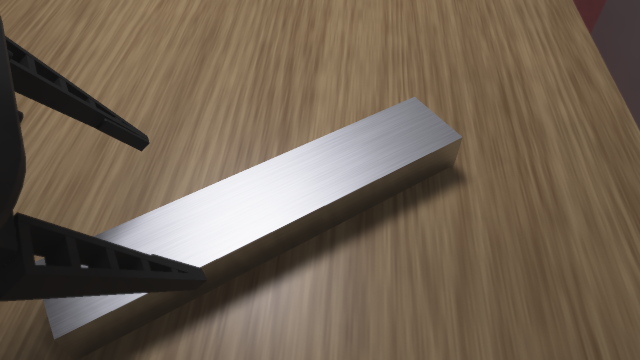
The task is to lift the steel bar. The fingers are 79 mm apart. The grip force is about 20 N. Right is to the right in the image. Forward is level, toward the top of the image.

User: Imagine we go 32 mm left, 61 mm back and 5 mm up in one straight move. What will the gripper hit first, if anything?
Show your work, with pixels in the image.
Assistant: Path of the gripper's tip: (168, 203) to (40, 328)
Height above the table: 43 mm to 48 mm
Nothing is in the way.
Answer: Nothing
